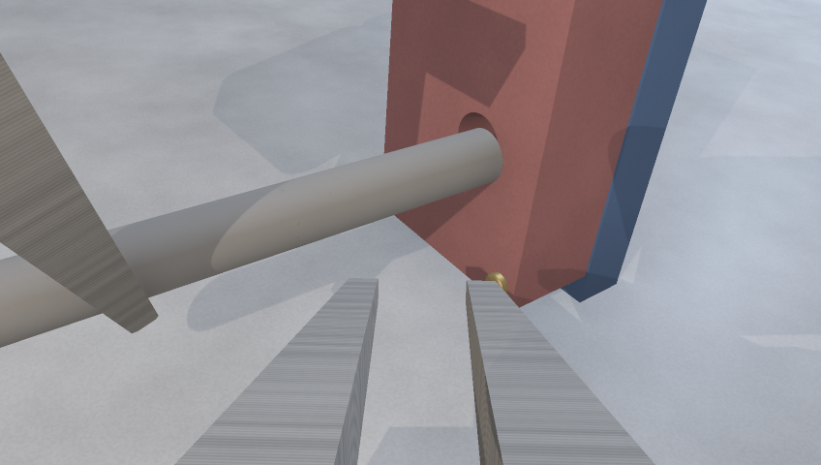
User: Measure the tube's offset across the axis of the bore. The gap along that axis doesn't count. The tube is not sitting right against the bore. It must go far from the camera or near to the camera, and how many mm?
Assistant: Far from the camera, by 1.0 mm.
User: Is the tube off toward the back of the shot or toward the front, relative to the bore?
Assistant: Toward the front
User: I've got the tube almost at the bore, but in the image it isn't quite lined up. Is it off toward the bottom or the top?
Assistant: bottom
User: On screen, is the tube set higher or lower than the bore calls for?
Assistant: lower
